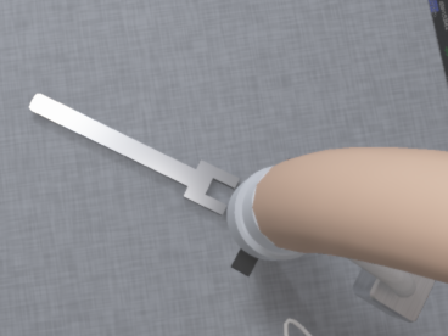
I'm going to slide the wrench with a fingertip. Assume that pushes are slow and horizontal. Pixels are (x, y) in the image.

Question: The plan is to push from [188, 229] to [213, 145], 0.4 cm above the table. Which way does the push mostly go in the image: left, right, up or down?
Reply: up

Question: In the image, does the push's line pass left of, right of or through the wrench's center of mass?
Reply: Right of it

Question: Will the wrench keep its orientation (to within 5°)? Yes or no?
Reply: No
